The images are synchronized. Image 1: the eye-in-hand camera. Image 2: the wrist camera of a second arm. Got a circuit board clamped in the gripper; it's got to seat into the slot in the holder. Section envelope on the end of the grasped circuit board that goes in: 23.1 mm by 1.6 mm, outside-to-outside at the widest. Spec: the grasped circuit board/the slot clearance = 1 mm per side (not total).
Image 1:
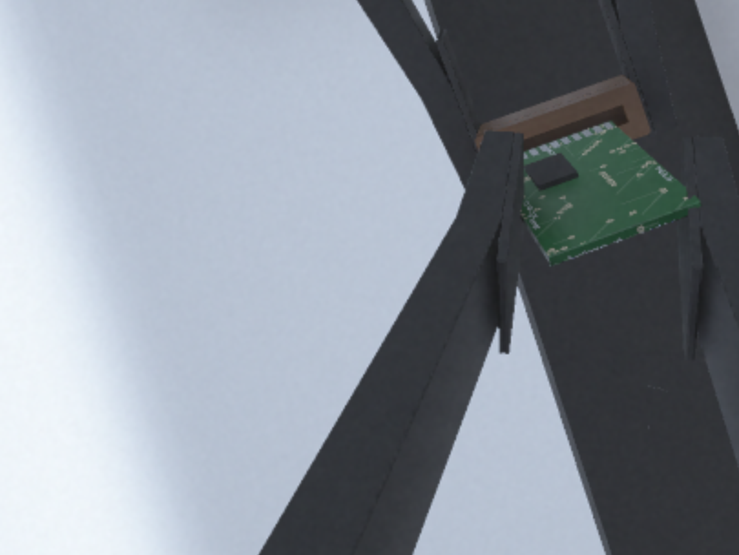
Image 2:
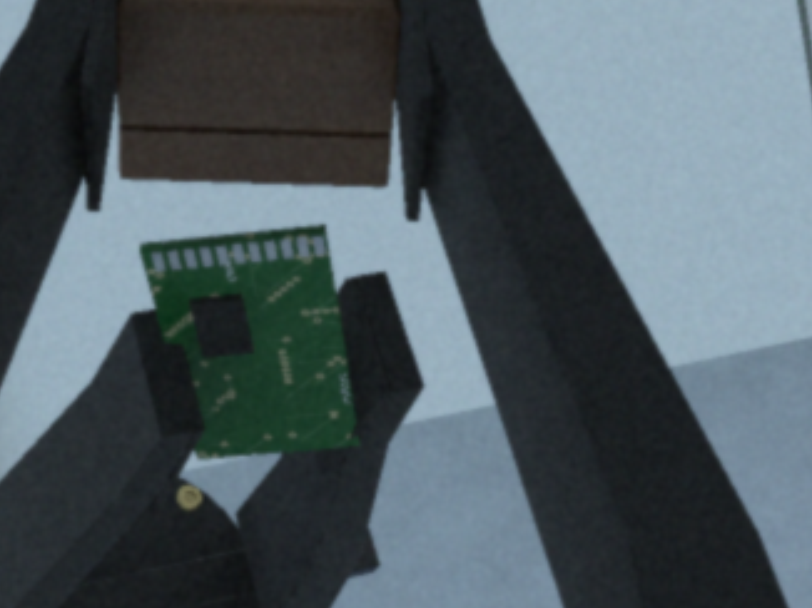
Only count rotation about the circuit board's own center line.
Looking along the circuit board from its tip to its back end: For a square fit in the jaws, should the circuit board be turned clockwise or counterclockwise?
Counterclockwise

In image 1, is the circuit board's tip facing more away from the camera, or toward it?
Away

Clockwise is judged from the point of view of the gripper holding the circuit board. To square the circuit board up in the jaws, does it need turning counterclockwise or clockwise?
Clockwise
